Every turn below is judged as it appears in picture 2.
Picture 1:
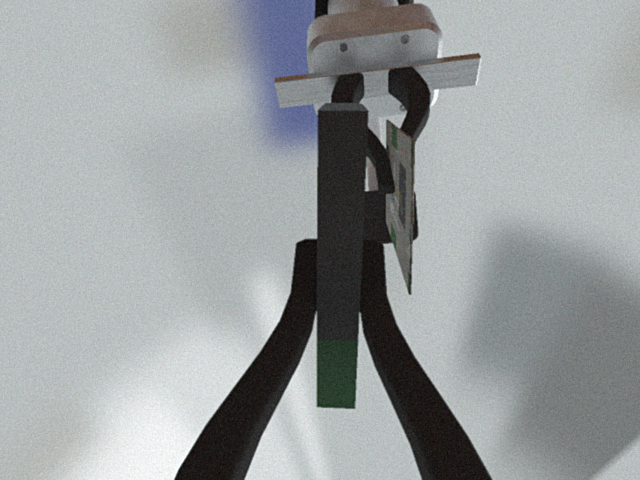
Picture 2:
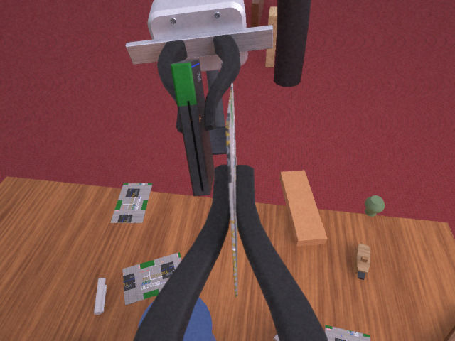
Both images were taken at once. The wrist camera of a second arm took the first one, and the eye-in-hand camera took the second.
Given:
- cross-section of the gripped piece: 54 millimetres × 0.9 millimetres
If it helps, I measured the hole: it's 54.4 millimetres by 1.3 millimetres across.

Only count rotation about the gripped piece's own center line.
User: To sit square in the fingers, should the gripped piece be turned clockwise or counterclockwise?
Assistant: clockwise
